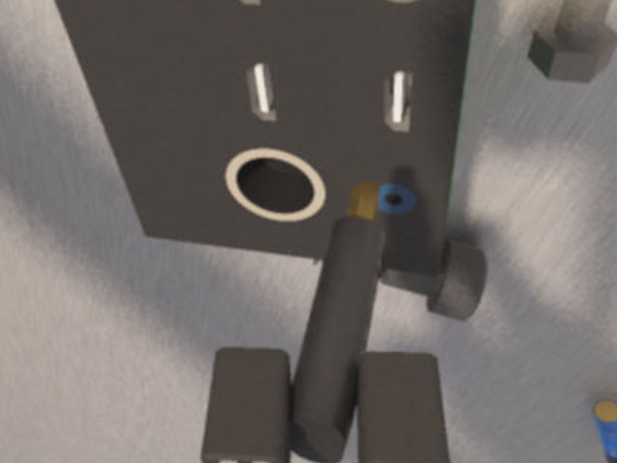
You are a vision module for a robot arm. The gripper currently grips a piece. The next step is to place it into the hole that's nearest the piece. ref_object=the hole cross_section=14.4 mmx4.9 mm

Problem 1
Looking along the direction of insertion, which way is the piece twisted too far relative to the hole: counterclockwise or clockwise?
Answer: clockwise
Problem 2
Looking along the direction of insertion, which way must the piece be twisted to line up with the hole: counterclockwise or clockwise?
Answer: counterclockwise
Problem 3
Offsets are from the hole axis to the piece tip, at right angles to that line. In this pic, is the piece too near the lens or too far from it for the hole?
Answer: Too far
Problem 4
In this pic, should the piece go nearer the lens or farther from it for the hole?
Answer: Nearer
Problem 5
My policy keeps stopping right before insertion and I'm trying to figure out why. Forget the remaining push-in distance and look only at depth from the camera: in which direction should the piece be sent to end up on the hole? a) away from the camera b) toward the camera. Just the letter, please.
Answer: b
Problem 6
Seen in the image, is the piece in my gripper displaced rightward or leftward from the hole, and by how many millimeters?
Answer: Leftward, 1.8 mm
